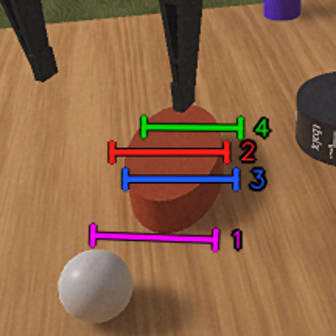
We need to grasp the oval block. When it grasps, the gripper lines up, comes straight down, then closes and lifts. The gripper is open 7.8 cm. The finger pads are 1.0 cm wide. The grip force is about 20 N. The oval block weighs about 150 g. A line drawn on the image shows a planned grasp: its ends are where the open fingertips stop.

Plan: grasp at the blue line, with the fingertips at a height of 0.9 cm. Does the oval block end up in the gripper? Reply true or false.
true
